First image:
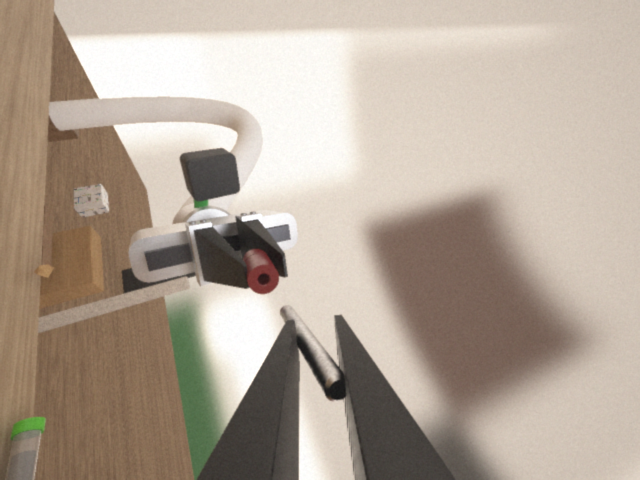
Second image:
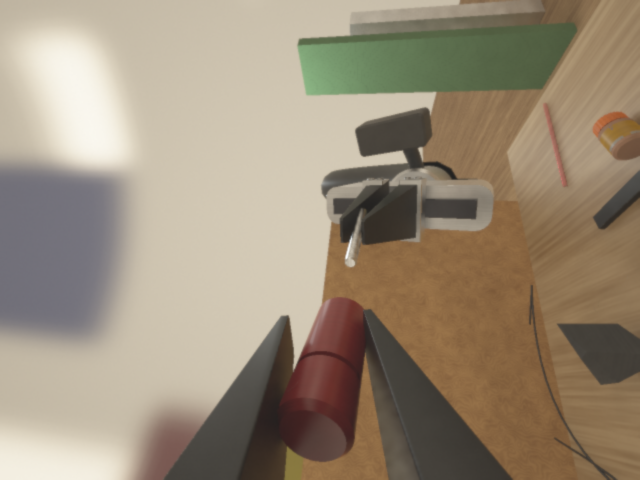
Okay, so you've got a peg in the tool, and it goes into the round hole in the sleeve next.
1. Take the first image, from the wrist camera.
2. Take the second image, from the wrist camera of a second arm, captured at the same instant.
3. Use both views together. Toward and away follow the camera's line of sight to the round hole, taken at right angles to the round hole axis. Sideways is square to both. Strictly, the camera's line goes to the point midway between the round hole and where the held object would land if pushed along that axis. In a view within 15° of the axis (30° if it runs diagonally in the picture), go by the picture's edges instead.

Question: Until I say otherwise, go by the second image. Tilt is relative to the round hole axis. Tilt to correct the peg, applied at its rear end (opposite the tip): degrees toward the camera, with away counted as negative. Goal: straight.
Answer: -9.1°
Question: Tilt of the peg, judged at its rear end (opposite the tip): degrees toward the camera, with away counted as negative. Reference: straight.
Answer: 9.1°
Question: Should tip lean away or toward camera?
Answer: toward
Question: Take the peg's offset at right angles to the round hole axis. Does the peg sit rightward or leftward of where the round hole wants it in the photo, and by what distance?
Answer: Leftward, 3.1 mm
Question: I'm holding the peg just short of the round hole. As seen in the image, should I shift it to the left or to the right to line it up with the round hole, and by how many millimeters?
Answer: To the right, 3.1 mm
